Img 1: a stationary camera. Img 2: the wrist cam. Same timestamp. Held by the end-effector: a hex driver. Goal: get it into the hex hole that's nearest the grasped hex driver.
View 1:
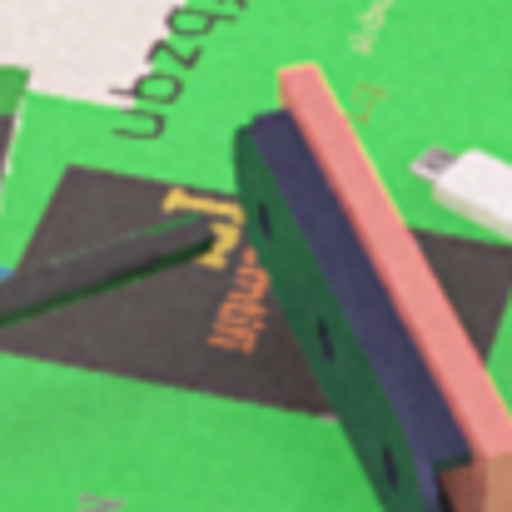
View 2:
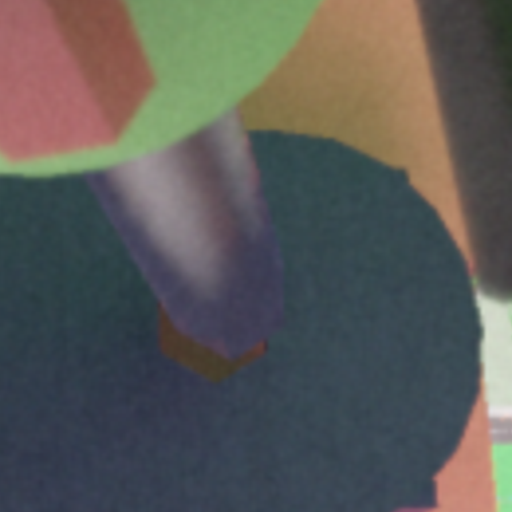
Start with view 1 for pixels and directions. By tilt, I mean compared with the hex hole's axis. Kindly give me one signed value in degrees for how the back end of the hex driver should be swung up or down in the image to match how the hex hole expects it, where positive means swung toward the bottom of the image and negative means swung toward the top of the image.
-6°

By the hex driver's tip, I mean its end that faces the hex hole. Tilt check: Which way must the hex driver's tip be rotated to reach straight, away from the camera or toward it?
The tip must be rotated 7° toward the camera.

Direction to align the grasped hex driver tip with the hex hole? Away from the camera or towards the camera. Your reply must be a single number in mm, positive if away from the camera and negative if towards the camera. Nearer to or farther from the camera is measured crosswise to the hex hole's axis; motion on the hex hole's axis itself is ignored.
0

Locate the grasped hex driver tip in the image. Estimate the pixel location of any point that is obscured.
(206, 232)

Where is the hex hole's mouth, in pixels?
(264, 221)

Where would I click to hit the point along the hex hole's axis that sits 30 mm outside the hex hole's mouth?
(89, 260)

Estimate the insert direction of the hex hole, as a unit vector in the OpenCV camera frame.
[0.96, -0.19, 0.21]

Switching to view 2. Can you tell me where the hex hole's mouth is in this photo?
(212, 319)

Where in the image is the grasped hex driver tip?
(229, 297)

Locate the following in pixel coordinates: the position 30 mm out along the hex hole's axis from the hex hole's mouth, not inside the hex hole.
(263, 233)

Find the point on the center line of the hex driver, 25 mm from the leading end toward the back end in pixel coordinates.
(197, 223)

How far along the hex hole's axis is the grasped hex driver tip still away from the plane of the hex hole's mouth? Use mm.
10 mm

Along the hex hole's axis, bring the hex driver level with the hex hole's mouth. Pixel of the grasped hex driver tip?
(214, 322)

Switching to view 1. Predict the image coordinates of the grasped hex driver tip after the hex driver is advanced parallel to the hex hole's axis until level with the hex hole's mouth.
(264, 220)

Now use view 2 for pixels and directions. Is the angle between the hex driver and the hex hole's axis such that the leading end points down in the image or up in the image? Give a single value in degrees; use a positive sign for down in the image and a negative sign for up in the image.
0

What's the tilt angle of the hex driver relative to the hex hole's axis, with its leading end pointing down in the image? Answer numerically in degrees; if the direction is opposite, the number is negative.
0
